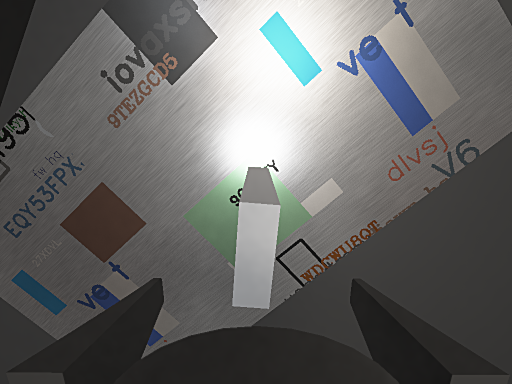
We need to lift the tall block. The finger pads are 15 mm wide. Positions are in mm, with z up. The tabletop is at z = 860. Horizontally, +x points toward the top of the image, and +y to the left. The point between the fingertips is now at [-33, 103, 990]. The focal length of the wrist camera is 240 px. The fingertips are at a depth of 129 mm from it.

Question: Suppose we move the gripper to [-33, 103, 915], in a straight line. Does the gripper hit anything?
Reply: Yes

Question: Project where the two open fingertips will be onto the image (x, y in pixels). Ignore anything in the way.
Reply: [196, 232] and [317, 233]

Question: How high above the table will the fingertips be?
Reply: 55 mm

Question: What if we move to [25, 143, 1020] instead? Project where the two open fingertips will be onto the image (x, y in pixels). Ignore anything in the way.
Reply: [2, 200] and [284, 201]

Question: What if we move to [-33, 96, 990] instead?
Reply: [174, 289] and [362, 290]

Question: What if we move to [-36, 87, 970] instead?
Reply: [200, 273] and [363, 274]

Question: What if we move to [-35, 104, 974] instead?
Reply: [172, 276] and [339, 276]
